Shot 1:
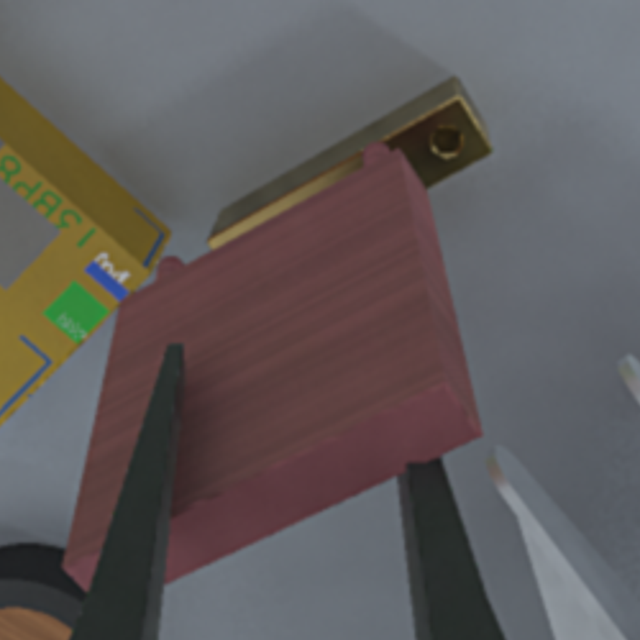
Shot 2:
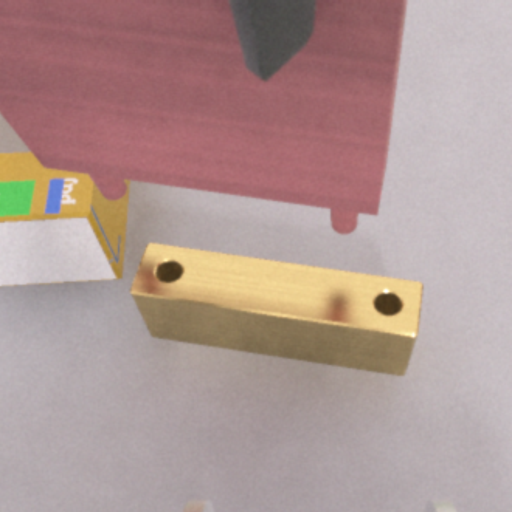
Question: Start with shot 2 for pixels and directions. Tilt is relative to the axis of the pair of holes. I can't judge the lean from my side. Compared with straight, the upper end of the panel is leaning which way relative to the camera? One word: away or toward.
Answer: toward
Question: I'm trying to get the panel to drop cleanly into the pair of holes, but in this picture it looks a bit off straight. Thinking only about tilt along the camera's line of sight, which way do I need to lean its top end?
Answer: Away from the camera
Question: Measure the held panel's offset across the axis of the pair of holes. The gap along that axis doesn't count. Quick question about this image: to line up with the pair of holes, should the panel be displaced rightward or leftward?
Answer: It should be displaced rightward.
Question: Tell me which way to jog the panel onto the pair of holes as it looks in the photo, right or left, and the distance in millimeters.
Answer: Right, 7 millimeters
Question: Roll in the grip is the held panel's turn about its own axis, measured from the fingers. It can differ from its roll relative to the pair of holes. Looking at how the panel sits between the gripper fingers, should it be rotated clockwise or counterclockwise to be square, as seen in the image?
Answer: Clockwise
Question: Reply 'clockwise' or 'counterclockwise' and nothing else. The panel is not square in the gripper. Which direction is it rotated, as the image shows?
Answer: counterclockwise
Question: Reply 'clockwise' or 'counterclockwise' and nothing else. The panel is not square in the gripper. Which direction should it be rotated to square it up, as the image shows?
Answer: clockwise
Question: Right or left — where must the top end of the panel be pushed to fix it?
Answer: It must be pushed to the right.
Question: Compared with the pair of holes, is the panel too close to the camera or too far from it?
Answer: Too far
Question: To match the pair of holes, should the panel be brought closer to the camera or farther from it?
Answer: Closer
